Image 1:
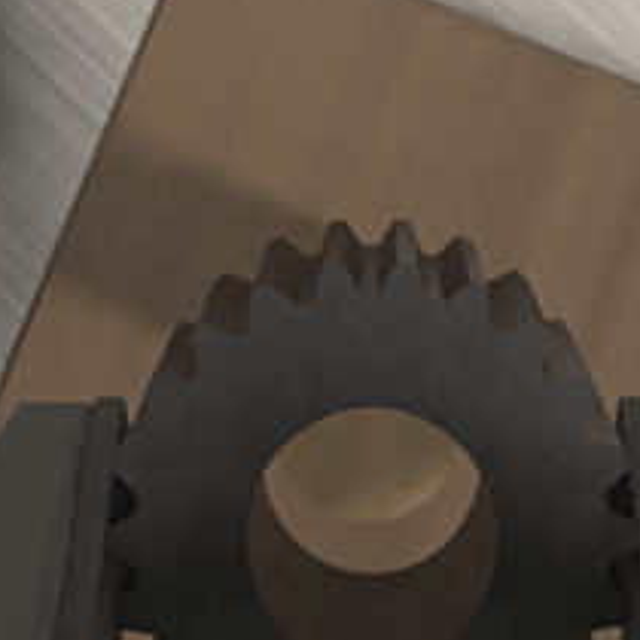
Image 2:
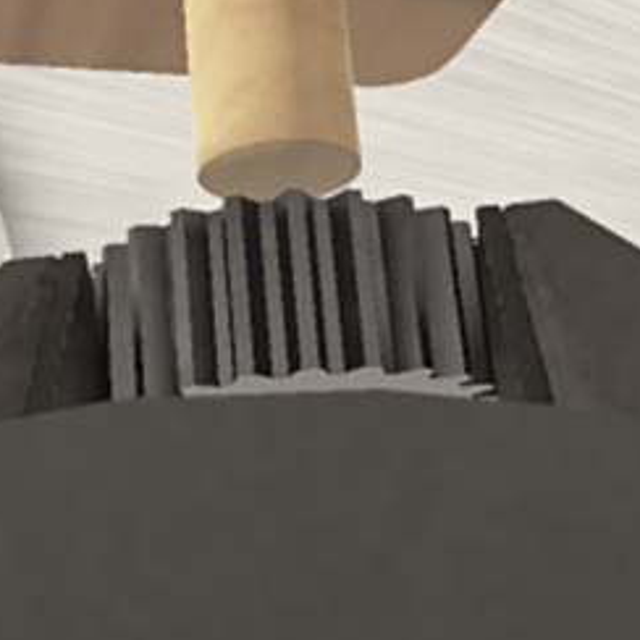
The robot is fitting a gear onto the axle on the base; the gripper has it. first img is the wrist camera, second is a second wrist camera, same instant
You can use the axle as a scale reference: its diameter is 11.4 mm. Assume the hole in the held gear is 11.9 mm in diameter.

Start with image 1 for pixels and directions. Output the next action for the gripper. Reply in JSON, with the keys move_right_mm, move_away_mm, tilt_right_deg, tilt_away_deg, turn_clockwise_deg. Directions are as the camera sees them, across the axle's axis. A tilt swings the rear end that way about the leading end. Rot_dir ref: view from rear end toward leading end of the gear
{"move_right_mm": -0.2, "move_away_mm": 0.0, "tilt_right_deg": 0, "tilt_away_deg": 0, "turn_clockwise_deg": 0}
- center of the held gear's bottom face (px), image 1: (371, 458)
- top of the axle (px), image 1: (368, 419)
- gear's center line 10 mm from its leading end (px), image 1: (371, 531)
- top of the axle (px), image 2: (280, 173)
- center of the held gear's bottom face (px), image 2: (285, 261)
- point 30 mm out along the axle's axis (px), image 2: (320, 622)
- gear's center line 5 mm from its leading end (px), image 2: (291, 333)
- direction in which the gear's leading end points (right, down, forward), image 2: [-0.09, -0.95, 0.31]
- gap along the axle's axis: 6.4 mm
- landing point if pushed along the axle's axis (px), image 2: (277, 173)
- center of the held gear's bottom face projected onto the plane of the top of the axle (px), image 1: (371, 419)
